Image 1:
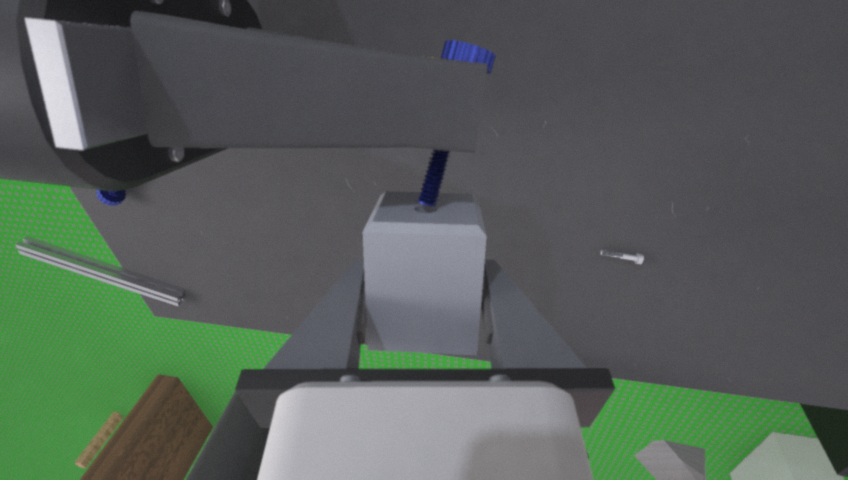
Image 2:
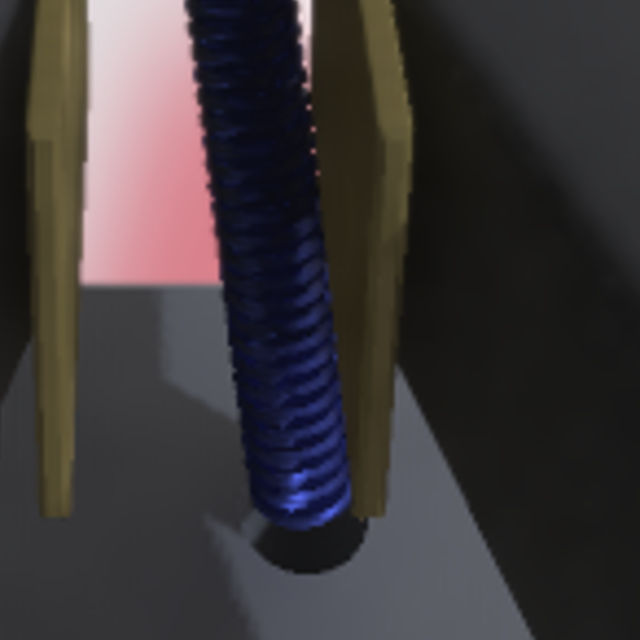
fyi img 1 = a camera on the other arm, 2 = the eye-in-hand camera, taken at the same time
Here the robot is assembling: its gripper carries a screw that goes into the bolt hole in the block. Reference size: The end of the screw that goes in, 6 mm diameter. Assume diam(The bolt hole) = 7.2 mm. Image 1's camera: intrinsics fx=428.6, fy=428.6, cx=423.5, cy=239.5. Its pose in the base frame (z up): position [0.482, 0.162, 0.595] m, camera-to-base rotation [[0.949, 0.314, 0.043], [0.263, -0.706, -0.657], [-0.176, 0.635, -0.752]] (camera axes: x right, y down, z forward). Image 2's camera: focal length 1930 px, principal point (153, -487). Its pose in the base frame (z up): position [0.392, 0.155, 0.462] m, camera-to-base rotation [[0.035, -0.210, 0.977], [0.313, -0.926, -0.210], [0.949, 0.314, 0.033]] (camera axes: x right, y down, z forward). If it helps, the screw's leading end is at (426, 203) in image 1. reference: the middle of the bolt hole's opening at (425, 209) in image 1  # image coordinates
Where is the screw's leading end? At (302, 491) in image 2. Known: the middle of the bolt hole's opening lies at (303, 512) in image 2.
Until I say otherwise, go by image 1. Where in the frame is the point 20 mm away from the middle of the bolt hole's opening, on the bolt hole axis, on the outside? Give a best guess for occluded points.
(427, 142)
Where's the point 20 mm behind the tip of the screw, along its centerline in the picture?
(445, 137)
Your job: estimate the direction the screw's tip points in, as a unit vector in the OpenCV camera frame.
[-0.27, 0.92, 0.28]
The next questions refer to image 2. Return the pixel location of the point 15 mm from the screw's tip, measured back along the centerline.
(272, 256)
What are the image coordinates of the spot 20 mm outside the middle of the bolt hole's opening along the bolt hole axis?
(318, 264)
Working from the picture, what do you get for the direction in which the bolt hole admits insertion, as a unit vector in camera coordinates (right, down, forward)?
[0.00, 0.88, 0.48]
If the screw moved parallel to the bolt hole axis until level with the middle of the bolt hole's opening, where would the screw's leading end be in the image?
(300, 509)
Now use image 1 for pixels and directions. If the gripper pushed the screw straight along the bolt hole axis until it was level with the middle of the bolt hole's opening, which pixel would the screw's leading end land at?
(426, 208)
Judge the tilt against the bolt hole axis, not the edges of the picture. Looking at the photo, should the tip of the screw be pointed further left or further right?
It should be pointed further right.
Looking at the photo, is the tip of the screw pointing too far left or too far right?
It's pointing too far left.
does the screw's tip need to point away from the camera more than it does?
yes
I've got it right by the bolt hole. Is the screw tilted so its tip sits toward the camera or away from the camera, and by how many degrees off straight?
Tip toward the camera, 7°
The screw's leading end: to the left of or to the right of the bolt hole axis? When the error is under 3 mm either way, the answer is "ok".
ok
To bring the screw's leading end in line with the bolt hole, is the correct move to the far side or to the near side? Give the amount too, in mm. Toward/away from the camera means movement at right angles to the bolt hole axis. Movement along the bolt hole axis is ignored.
0.1 mm to the near side
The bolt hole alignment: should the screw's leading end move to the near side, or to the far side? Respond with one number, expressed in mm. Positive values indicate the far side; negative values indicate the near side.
-0.1
